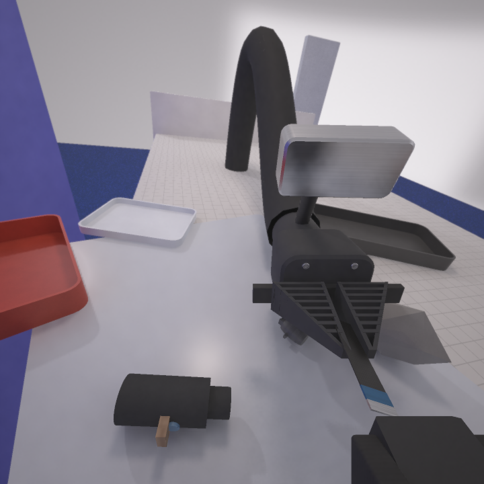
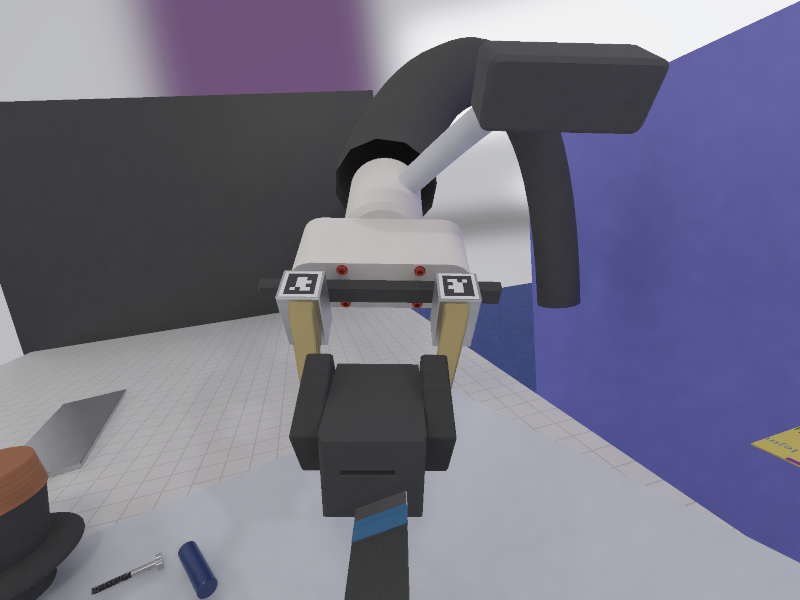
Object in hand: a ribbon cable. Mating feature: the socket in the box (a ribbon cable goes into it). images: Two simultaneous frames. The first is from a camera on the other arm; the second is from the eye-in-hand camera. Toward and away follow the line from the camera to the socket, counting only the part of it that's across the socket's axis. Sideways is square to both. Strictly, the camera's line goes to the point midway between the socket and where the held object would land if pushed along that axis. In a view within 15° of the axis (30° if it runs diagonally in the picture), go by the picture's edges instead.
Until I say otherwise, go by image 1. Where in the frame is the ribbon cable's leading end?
(385, 414)
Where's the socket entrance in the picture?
(408, 433)
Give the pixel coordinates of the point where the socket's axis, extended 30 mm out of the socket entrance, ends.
(369, 362)
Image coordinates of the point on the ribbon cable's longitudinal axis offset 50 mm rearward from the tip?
(340, 321)
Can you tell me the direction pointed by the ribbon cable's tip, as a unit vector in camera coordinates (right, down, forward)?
[-0.01, 0.47, -0.88]
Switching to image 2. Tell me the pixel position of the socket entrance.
(367, 473)
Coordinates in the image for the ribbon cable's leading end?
(381, 501)
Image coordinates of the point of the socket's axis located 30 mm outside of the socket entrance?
(358, 584)
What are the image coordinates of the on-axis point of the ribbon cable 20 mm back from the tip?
(377, 575)
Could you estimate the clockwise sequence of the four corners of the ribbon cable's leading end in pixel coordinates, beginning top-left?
(355, 509), (405, 490), (406, 493), (357, 511)
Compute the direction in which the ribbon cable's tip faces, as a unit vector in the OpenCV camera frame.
[0.00, -0.29, 0.96]
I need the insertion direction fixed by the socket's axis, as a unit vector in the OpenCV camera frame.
[-0.01, -0.34, 0.94]
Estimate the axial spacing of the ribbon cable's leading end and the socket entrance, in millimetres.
7.7 mm
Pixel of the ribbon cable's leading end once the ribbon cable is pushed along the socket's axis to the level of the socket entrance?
(382, 478)
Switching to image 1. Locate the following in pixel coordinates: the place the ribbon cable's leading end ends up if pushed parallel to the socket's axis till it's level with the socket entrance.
(396, 436)
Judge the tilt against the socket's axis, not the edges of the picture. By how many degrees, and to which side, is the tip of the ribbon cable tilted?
2.1° to the left
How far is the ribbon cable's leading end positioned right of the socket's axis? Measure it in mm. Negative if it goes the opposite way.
-4.5
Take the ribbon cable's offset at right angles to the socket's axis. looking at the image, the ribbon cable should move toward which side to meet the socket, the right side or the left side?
the right side
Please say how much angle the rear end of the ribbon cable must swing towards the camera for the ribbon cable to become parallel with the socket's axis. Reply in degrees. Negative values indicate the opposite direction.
-2.2
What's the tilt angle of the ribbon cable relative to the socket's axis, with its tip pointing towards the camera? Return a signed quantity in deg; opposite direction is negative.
-2.2
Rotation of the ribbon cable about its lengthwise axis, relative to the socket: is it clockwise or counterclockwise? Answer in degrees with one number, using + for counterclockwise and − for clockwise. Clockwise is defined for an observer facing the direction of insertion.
+25.7
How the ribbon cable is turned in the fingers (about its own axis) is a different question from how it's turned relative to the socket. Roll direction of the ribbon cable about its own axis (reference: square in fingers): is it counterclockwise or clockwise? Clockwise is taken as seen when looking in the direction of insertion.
counterclockwise
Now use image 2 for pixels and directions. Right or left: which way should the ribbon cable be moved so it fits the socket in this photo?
left
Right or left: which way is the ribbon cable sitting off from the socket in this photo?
right
